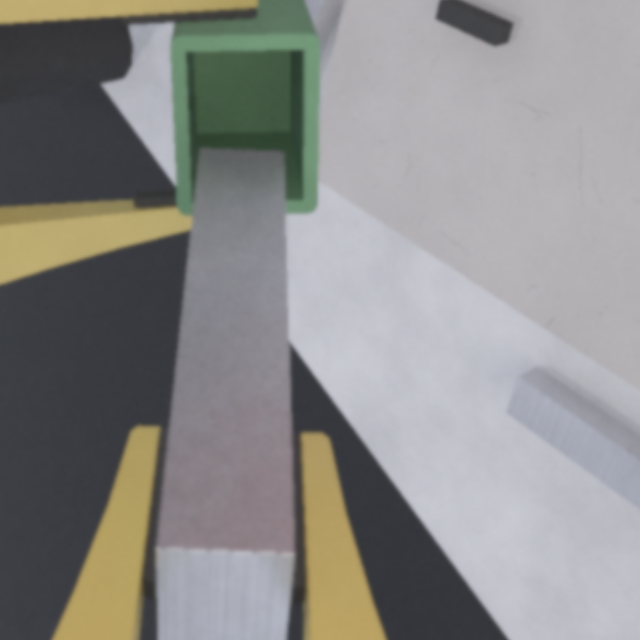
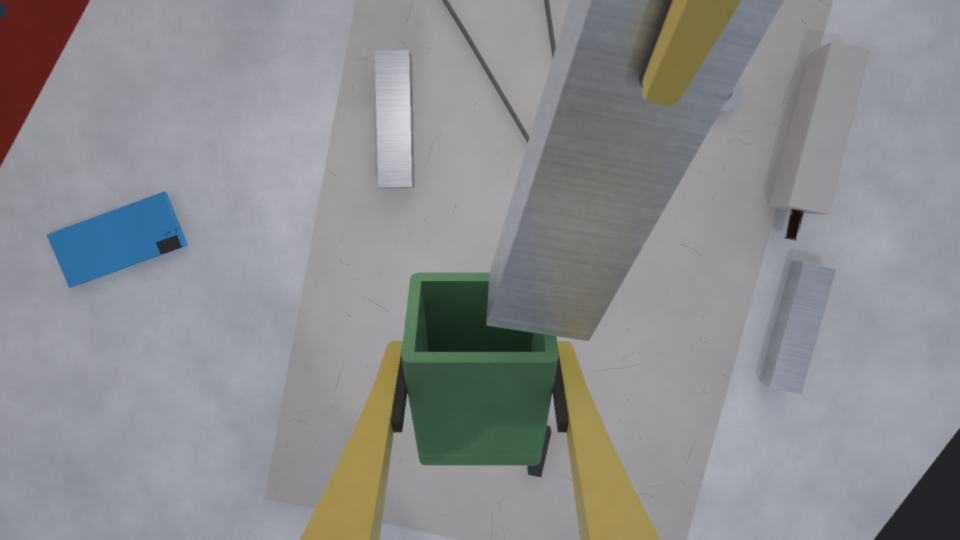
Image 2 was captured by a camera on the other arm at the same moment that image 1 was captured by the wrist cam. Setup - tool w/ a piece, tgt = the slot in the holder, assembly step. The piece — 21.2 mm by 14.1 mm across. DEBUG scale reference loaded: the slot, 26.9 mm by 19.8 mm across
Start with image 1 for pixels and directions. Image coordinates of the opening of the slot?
[246, 128]
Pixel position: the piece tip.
[239, 203]
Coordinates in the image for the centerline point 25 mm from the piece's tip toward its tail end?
[236, 290]
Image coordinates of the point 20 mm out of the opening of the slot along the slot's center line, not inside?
[249, 168]
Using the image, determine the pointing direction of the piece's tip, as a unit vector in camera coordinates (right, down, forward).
[0.02, -0.58, 0.82]
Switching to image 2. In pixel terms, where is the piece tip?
[537, 306]
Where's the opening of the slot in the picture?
[480, 314]
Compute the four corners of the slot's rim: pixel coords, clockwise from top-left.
[421, 280], [538, 280], [545, 351], [414, 351]
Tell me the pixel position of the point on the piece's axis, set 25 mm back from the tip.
[573, 220]
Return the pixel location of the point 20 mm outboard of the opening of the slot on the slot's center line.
[480, 248]
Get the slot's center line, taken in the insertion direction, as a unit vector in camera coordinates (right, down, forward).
[0.00, 0.69, 0.72]
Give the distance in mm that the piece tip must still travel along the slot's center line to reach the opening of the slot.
4.4 mm
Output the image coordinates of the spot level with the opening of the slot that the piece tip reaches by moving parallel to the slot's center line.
[536, 319]
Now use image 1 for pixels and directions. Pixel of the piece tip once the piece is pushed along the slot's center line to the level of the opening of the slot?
[239, 194]
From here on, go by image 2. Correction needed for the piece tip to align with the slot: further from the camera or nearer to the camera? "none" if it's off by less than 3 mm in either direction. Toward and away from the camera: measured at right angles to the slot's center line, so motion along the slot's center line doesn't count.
none
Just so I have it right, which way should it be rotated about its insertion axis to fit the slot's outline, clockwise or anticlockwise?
Anticlockwise
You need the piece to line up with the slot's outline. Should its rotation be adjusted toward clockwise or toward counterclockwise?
It should be adjusted toward counterclockwise.
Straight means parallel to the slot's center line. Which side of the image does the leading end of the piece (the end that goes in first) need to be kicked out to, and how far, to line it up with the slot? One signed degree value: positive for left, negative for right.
-10°
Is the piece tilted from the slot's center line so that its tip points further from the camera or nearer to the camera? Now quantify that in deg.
further, 1 deg
